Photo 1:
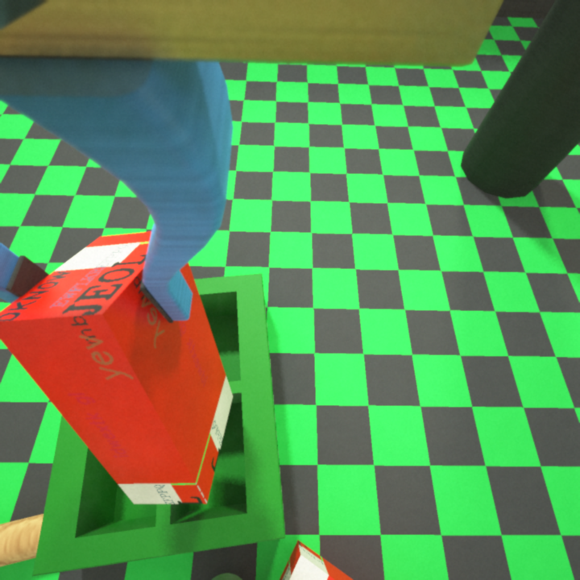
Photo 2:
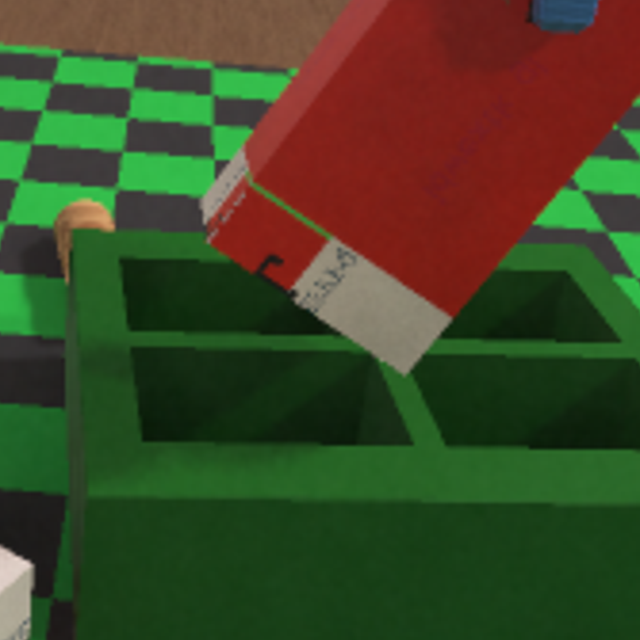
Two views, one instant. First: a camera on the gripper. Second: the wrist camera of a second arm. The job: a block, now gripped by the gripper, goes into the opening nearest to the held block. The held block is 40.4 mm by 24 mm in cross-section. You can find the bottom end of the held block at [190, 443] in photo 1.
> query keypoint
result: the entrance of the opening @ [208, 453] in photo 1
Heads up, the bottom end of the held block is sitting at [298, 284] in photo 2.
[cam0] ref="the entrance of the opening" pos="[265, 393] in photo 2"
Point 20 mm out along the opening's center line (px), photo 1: [197, 453]
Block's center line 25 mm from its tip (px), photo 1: [167, 398]
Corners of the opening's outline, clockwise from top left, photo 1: [174, 400], [241, 392], [247, 513], [169, 524]
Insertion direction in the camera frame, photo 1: [-0.03, 0.44, 0.90]
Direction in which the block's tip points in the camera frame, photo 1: [0.12, 0.83, 0.54]
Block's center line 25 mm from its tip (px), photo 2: [389, 170]
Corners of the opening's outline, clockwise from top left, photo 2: [130, 346], [373, 351], [415, 446], [142, 441]
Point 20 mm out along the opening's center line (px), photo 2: [279, 296]
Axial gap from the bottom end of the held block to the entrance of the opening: 20.9 mm
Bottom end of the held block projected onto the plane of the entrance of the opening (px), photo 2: [284, 386]
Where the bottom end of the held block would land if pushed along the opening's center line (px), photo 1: [202, 443]
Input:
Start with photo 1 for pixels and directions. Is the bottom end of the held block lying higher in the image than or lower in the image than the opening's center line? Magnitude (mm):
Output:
3.5 mm higher
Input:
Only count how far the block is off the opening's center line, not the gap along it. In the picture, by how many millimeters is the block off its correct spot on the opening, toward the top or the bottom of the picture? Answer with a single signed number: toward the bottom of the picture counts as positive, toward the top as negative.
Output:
-3.5 mm
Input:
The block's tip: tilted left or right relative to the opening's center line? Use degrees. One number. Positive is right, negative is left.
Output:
8
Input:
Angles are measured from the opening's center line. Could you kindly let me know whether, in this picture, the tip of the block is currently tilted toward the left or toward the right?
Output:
The tip is tilted toward the right.
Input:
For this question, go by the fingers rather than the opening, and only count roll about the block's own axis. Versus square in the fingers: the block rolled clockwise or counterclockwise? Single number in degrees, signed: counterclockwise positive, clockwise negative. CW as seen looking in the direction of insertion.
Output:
-4
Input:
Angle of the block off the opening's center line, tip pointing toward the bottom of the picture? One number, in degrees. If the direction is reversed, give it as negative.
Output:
30
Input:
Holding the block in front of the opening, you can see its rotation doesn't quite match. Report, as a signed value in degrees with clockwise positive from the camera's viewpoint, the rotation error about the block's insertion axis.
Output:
+8 degrees
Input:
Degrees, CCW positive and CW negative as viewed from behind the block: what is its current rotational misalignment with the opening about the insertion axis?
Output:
-8°
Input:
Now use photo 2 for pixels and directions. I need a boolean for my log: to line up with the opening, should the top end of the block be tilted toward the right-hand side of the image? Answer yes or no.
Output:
no
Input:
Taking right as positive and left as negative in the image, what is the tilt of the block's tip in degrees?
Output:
-29°
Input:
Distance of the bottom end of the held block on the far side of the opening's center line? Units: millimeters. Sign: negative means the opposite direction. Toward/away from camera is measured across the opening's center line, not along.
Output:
3.4
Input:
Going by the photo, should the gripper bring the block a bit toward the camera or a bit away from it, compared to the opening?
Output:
A bit toward the camera, 3.4 mm.
